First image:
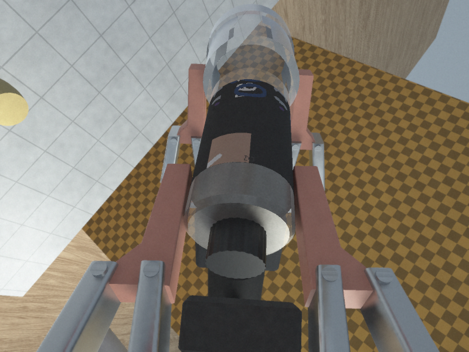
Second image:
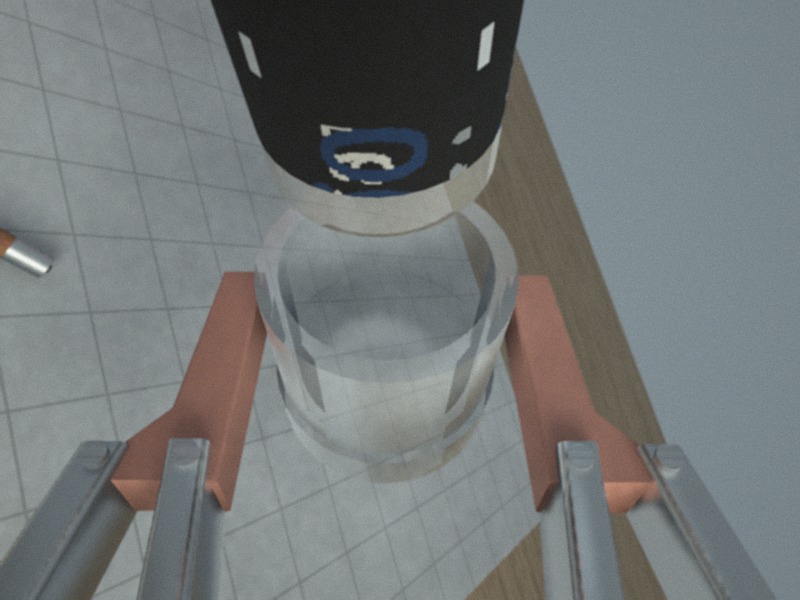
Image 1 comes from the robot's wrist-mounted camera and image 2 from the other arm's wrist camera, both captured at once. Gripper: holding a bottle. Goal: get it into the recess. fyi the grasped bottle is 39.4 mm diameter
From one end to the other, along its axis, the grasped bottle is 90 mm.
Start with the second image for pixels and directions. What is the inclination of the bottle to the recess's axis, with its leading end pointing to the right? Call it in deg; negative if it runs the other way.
3
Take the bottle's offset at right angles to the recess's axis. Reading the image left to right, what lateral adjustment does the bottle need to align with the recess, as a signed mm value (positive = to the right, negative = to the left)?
+1 mm
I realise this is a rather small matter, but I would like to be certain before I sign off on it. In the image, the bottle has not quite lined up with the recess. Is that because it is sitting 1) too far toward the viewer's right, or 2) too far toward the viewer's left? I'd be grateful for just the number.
2
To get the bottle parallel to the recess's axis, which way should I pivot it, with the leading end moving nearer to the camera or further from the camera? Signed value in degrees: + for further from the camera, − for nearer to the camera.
-7
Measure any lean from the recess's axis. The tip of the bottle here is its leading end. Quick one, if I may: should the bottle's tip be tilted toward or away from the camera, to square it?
Toward
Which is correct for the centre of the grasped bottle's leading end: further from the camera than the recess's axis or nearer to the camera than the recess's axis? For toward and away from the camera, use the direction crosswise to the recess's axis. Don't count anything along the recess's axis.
further
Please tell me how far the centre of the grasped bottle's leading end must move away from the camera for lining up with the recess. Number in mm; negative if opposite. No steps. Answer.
-4
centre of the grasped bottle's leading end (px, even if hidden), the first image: (250, 101)
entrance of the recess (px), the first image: (250, 84)
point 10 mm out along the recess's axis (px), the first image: (251, 93)
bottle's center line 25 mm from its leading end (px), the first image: (247, 133)
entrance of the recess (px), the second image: (387, 264)
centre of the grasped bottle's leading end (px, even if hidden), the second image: (382, 151)
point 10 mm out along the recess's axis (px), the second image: (387, 232)
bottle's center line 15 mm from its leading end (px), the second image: (377, 81)
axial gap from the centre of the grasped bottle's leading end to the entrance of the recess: 27 mm
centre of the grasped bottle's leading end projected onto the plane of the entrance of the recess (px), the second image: (382, 250)
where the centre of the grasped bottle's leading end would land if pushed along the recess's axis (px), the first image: (249, 78)
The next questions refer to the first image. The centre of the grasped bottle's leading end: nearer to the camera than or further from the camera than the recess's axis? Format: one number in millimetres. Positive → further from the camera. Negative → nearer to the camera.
-4
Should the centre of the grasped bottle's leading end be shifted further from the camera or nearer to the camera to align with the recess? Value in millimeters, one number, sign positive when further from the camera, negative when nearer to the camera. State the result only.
4
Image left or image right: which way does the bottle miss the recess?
Image left
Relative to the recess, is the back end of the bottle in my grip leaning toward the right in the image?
No
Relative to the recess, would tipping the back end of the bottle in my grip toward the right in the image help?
Yes
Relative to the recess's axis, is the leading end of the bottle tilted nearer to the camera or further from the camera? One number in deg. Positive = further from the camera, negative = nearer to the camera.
-7
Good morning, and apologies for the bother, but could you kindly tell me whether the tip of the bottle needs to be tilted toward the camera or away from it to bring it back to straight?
Away
